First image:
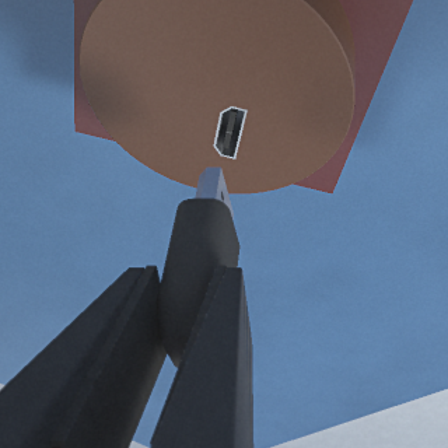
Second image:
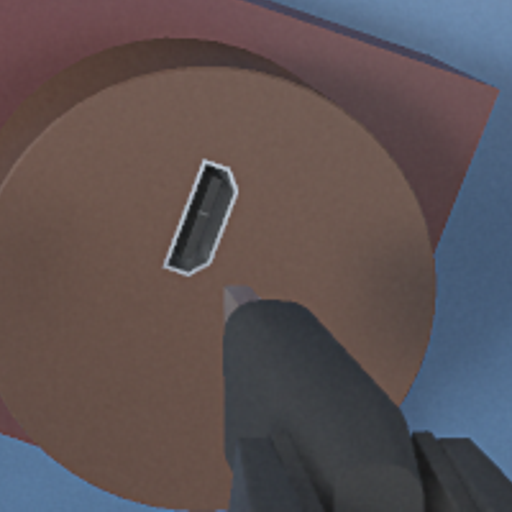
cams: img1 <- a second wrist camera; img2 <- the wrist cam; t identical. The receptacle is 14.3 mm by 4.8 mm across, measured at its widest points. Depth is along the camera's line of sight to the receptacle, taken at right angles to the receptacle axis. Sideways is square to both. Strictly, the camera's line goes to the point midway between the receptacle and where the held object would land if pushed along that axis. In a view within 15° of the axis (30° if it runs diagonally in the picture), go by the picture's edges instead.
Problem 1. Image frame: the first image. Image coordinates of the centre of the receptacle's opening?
(229, 132)
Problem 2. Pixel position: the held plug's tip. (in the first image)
(216, 190)
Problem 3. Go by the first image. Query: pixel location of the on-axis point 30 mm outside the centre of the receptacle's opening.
(205, 224)
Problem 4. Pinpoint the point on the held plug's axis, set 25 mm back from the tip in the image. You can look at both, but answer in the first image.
(197, 300)
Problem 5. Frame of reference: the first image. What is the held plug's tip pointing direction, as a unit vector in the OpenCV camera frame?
[-0.03, -0.77, 0.64]
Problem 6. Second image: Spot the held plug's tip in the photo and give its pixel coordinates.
(245, 351)
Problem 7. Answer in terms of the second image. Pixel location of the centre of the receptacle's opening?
(203, 220)
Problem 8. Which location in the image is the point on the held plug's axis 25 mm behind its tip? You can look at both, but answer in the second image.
(329, 475)
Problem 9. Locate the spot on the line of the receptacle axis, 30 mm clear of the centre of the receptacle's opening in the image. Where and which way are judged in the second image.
(282, 334)
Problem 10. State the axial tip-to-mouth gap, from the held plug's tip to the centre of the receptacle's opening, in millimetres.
25.0 mm
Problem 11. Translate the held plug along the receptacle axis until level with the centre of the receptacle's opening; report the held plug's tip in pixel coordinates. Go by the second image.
(186, 254)
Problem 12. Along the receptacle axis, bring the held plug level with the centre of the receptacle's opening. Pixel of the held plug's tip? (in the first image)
(235, 116)
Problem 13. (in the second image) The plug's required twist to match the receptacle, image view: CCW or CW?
CW
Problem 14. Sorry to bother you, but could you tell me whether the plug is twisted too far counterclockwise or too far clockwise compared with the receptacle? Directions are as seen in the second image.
Counterclockwise
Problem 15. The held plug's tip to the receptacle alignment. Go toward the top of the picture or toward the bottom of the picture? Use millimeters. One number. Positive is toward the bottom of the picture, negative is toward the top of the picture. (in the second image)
-4.5
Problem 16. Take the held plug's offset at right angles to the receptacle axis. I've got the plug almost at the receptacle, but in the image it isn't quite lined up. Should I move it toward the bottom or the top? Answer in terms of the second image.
top
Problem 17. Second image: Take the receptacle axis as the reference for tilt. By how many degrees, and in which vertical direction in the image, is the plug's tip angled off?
6° down
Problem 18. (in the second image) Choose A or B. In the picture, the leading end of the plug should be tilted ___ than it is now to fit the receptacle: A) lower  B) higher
B
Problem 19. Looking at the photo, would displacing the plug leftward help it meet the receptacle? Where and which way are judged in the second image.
No
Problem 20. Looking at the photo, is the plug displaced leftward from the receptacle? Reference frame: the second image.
Yes
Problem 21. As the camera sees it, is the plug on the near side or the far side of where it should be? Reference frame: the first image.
the near side
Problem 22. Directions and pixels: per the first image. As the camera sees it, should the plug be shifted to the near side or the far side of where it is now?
the far side
